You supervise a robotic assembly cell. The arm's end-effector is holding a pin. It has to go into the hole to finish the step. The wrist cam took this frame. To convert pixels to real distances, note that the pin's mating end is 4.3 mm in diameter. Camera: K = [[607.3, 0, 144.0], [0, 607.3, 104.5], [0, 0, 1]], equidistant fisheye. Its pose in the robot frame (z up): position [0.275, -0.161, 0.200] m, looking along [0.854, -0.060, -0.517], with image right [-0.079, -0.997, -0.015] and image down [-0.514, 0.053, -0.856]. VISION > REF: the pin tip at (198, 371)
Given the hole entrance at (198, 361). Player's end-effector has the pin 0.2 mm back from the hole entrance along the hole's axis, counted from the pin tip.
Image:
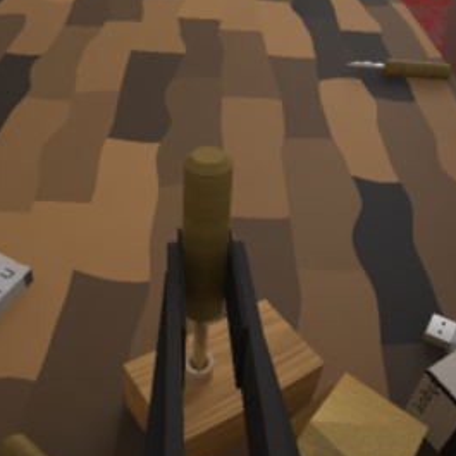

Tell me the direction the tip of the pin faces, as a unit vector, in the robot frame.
[-0.08, 0.00, -1.00]
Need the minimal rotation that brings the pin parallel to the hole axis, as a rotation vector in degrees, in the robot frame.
[0, -5, 0]
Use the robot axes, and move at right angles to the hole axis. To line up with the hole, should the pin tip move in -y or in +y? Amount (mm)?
0.6 mm -y
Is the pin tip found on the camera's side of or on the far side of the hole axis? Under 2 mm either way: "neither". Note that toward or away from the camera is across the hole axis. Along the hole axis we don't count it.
camera's side
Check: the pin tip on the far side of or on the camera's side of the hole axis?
camera's side
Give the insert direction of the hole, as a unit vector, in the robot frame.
[0.00, 0.00, -1.00]
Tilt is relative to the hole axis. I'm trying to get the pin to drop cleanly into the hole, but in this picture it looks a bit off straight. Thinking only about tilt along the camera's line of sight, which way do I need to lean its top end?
Toward the camera
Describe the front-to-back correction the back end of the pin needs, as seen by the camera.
Leaning toward the camera
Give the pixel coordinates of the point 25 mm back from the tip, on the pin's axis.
(201, 318)
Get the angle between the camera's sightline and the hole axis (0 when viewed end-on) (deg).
35
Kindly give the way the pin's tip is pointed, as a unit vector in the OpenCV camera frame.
[0.02, 0.90, 0.44]
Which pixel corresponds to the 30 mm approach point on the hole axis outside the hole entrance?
(203, 303)
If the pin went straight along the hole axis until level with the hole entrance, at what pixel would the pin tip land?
(198, 371)
